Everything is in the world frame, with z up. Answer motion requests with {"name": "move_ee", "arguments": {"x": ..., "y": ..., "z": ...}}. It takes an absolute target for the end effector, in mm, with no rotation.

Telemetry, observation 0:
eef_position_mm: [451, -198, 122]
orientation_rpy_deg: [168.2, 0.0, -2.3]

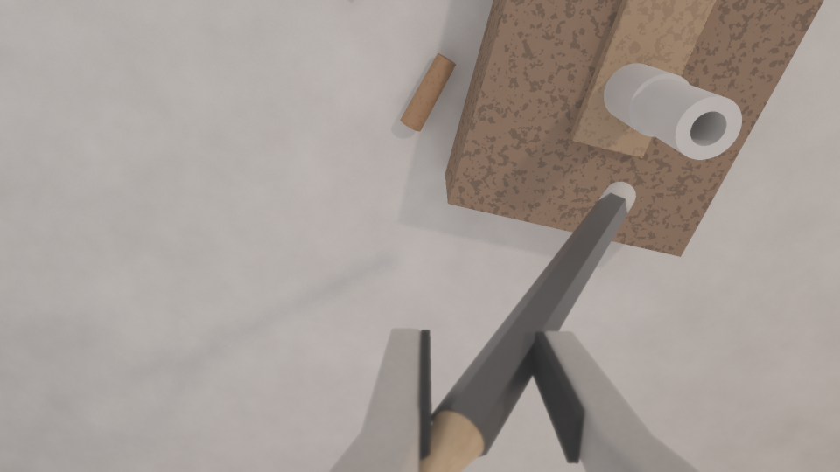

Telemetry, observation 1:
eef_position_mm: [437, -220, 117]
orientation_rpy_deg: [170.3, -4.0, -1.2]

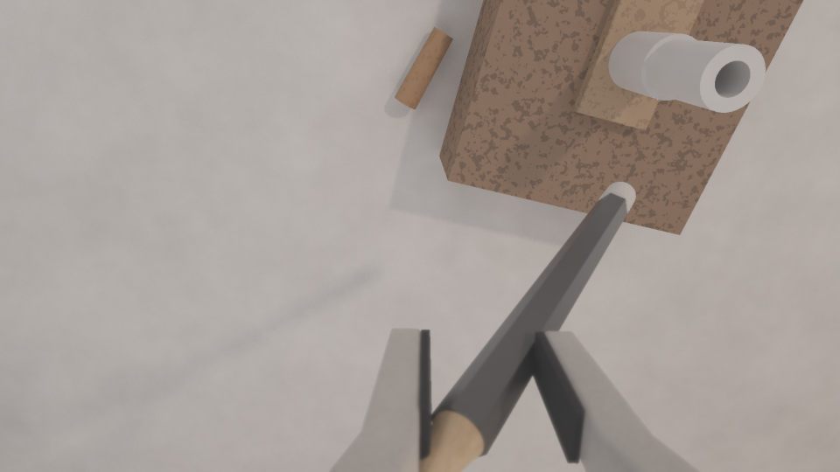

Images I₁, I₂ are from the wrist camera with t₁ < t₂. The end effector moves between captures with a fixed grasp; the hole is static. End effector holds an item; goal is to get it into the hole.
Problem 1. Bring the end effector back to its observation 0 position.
{"name": "move_ee", "arguments": {"x": 451, "y": -198, "z": 122}}
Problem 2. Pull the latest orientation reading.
[170.3, -4.0, -1.2]
